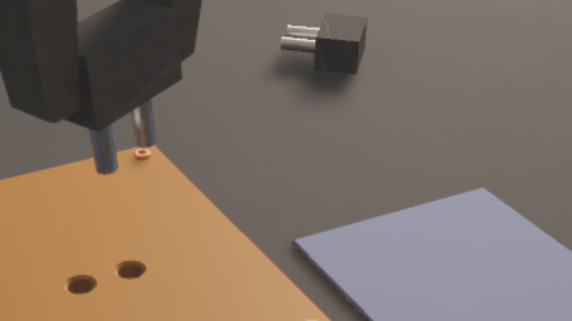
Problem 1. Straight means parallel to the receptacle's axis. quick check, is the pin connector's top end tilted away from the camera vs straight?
no
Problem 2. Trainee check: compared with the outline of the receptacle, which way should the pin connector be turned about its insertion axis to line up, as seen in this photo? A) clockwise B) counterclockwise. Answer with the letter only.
A
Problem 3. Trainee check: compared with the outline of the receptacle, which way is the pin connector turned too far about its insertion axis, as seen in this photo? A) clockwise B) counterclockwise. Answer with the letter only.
B
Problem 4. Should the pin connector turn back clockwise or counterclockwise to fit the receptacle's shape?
clockwise
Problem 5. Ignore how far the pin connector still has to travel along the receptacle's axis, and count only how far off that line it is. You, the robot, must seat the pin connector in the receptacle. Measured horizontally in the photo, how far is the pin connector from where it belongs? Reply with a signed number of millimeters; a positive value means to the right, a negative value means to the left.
+6 mm
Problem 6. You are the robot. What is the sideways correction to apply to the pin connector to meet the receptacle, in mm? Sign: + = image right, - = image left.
-6 mm
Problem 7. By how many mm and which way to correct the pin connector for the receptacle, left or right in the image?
6 mm left
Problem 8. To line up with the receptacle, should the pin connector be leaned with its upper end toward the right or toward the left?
Its upper end should be leaned toward the right.
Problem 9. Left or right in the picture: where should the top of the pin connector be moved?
Right
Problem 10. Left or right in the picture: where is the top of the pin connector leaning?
Left
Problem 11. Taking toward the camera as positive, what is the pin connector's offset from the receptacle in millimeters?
2 mm
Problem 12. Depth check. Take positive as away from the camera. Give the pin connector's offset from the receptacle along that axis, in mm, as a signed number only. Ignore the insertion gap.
-2
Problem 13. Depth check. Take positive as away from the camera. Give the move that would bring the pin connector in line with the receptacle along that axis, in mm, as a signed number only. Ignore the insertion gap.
+2
